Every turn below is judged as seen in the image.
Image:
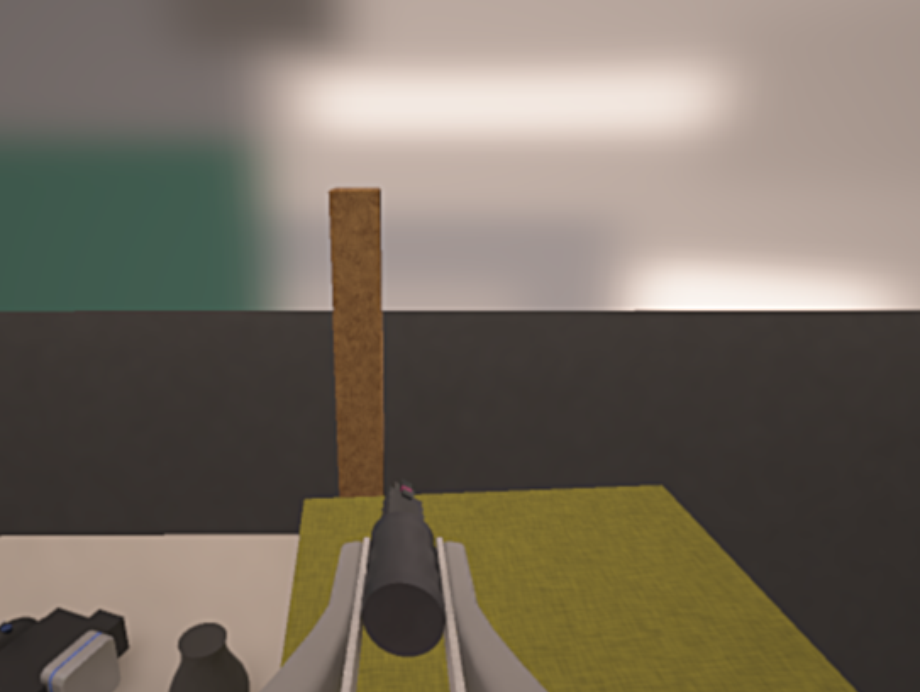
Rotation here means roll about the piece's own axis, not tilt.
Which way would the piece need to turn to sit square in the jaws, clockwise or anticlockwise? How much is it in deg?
25.9° anticlockwise
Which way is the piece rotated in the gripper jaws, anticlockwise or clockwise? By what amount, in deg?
25.9° clockwise
